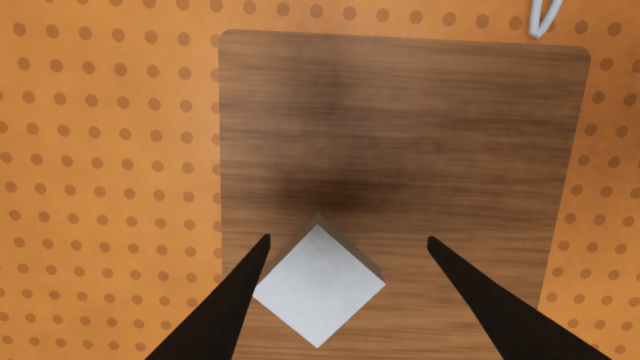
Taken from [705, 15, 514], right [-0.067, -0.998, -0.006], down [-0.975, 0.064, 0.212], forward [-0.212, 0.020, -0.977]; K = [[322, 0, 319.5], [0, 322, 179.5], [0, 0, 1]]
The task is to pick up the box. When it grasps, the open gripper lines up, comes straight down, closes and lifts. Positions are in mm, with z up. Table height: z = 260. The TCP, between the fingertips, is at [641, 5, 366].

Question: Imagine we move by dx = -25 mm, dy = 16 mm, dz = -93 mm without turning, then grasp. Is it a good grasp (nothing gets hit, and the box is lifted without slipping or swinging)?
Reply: No.

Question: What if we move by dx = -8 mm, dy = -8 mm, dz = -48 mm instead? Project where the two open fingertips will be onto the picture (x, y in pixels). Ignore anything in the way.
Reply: [295, 221] and [415, 222]

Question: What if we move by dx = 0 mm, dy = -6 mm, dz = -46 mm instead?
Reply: [291, 210] and [413, 212]
